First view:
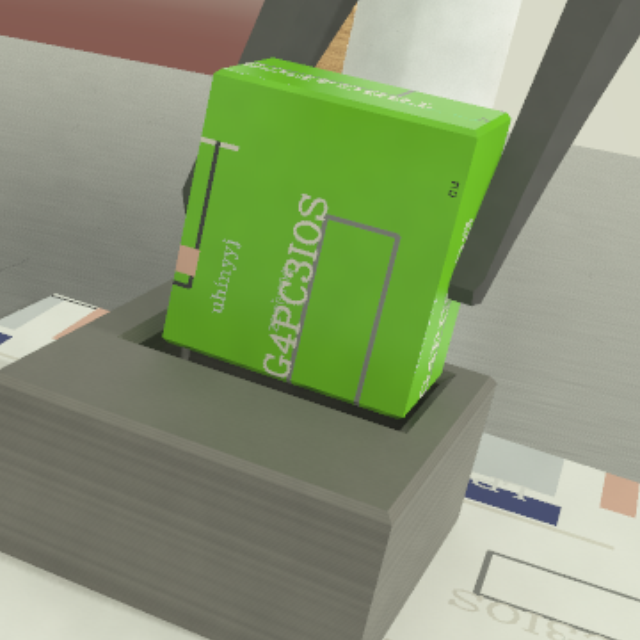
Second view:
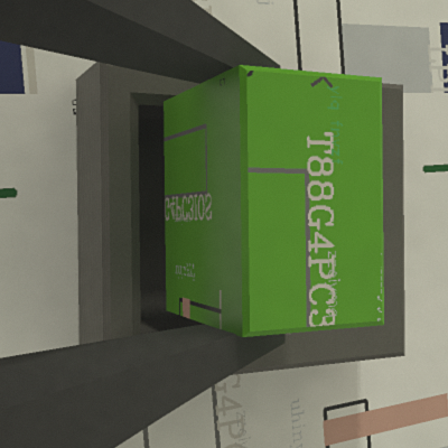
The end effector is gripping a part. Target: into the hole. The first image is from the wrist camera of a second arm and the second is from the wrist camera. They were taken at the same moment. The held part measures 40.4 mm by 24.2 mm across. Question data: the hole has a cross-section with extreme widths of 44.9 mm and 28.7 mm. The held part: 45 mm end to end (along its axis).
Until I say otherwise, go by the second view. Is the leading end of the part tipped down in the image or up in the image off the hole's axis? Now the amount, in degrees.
0°
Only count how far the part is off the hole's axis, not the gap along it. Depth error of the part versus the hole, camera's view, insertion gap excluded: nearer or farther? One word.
farther
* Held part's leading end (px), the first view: [301, 360]
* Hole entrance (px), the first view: [289, 355]
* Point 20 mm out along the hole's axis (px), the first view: [315, 241]
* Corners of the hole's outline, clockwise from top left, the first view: [132, 337], [200, 298], [442, 373], [397, 425]
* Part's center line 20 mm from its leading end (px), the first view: [329, 245]
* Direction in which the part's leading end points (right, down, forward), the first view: [-0.16, 0.92, 0.35]
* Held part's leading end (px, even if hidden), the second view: [224, 206]
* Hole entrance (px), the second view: [214, 219]
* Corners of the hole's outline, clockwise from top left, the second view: [140, 103], [280, 111], [282, 325], [143, 336]
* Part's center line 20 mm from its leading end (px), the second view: [259, 204]
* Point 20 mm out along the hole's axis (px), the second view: [249, 219]
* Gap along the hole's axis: 0.5 mm
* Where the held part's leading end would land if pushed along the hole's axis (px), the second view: [223, 206]
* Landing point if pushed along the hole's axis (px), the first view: [301, 363]
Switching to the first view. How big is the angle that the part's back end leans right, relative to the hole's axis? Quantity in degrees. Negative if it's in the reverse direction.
0
